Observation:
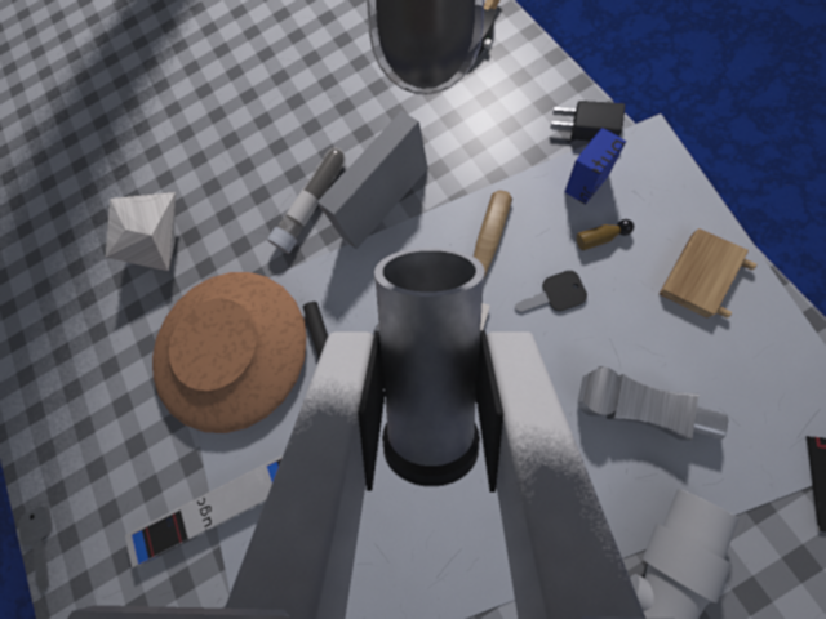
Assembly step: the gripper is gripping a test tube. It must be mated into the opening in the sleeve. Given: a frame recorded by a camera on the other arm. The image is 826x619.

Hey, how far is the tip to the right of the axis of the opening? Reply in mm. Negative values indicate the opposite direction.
-0.2
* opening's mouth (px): [429, 269]
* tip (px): [426, 93]
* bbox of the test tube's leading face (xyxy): [415, 92, 436, 94]
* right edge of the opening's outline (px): [476, 268]
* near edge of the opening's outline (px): [429, 292]
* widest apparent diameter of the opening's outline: 93 px
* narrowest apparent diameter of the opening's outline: 41 px
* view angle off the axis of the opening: 64 degrees
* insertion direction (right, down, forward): [0.03, 0.85, 0.52]
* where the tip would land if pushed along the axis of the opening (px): [428, 270]
